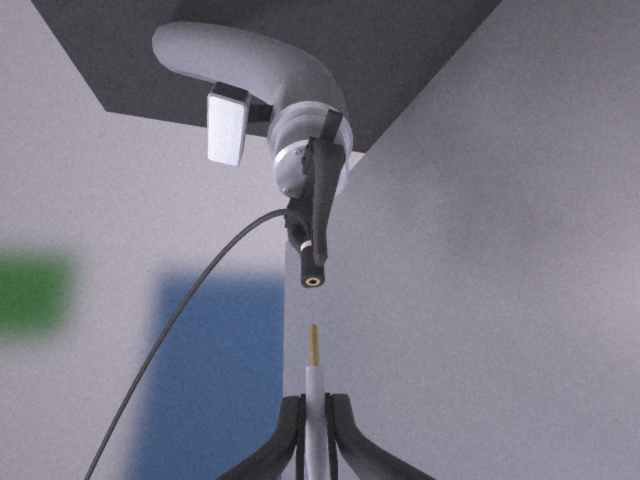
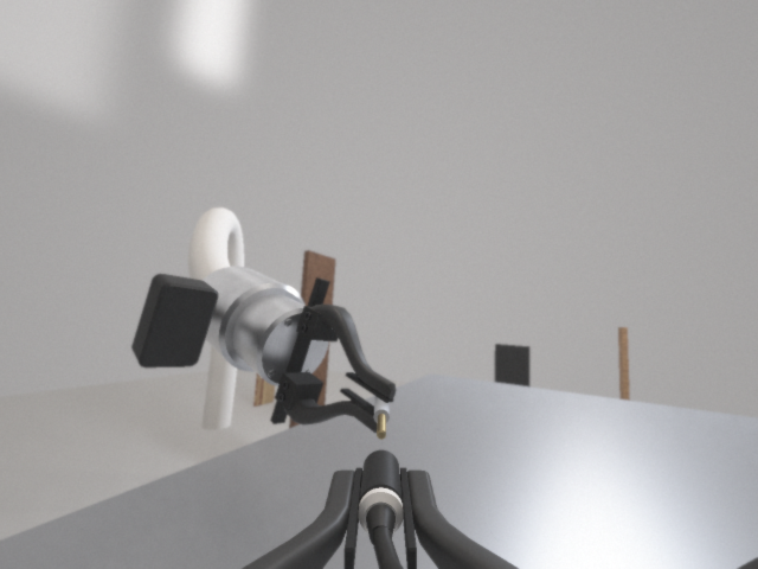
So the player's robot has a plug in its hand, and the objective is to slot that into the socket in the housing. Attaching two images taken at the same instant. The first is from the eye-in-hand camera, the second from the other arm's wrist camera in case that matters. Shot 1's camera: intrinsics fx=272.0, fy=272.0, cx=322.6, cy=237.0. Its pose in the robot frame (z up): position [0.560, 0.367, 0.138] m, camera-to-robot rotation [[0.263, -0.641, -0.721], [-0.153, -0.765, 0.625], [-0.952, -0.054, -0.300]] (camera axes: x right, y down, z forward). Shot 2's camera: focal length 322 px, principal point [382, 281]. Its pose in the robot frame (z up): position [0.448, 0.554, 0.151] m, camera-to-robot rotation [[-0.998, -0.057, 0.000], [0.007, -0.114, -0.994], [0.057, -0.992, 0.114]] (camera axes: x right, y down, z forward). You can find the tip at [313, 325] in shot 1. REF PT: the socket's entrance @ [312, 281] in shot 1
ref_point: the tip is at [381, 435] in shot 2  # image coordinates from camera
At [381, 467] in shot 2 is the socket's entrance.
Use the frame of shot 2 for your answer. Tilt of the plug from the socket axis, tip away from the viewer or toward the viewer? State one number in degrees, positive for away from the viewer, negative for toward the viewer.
0

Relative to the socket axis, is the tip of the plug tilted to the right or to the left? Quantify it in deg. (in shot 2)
0°
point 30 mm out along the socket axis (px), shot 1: [314, 341]
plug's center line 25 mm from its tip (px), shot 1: [315, 387]
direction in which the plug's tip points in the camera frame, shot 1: [-0.04, -0.75, 0.66]
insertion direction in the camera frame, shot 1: [-0.04, -0.75, 0.66]
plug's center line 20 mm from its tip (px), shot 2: [381, 415]
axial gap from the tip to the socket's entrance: 23.0 mm
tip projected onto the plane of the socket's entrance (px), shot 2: [381, 467]
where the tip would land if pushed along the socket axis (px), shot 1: [312, 281]
